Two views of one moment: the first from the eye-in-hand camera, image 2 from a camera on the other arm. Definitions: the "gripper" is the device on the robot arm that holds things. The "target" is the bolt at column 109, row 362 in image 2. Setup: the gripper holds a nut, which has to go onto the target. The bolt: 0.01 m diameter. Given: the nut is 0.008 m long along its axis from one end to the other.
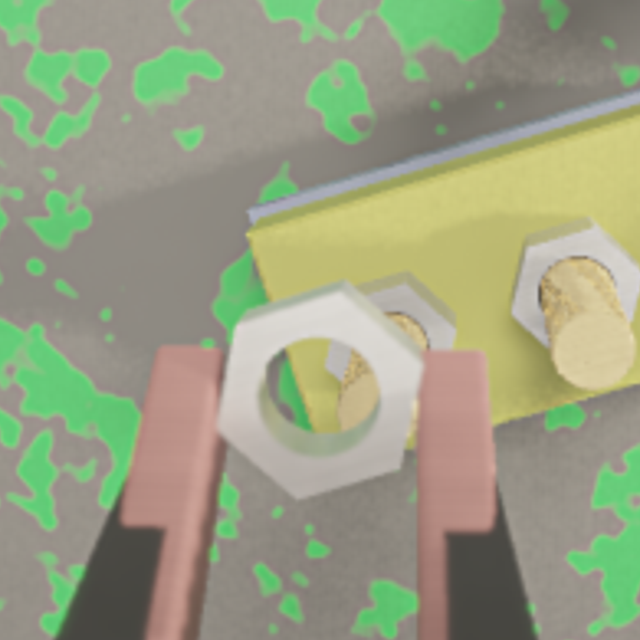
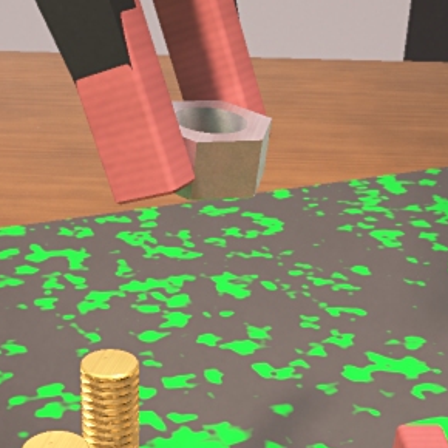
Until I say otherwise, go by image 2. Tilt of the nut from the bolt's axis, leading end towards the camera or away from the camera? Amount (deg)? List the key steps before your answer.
If it were straight, the nut would be seen about 73° from end-on
It's seen about 67° from end-on
Its rear end leans 73 - 67 = 6° towards the camera, so its leading end points away from the camera
Final answer: Away, 6°
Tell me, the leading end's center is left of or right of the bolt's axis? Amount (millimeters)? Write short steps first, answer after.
Leading end at (203, 177), bolt at (109, 362)
Gap along the axis ≈ 33.6 mm
Pushed straight on, it lands at (196, 380)
Its miss has a component of 86.6 px right
Scale that way ≈ 6.16 px/mm
Offset = 86.6 / 6.16 = 14.1 mm
Final answer: Right, 14.1 mm
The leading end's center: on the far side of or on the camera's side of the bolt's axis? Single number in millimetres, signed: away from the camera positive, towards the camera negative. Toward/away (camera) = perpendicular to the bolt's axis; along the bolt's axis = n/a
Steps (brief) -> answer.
Image 2: leading end at (203, 177), bolt at (109, 362)
Image 1: leading end at (324, 377), bolt at (377, 413)
Let g be the gap along the axis, d the offset away from image 2's camera, and s the offset to the right in image 2
s ≈ 14.1 mm
In image 2 it looks 26.3 mm out along the axis: 0.88 g + 0.48 d - 0.03 s = 26.3
In image 1 it looks -5.3 mm across the axis (right is positive): -0.73 d - 0.68 s = -5.3
Solving: g = 33.6 mm, d = -5.9 mm
Final answer: -5.9
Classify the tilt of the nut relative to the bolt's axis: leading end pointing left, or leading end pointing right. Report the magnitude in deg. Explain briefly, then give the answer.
Leading end at (203, 177)
10 mm back along its center line: (211, 109)
If it were straight, that would be at (206, 107)
The difference has a component of 4.6 px right
At about 7.24 px/mm, that's 4.6 / 7.24 = 0.6 mm
Its rear end leans asin(0.6 / 10) = 3° that way, so its leading end points left
Final answer: Left, 3°
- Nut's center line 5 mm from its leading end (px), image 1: (320, 389)
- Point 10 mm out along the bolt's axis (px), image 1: (371, 442)
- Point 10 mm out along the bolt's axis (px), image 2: (109, 307)
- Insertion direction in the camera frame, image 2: [-0.01, 0.90, 0.44]
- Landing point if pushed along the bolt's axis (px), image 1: (354, 288)
